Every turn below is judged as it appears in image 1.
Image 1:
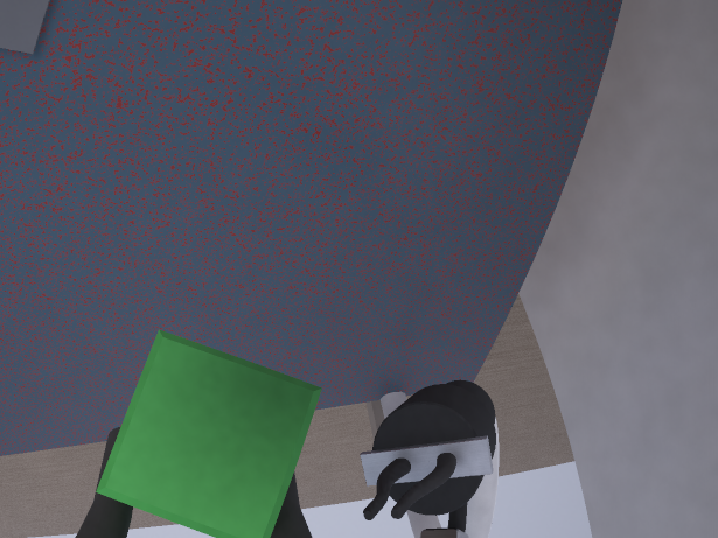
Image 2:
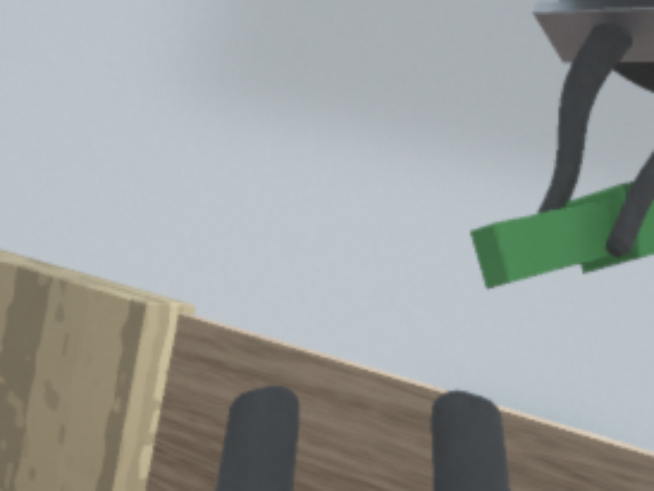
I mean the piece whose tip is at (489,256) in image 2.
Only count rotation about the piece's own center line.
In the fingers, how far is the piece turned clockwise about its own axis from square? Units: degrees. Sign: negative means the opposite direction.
19
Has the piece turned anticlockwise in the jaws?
no
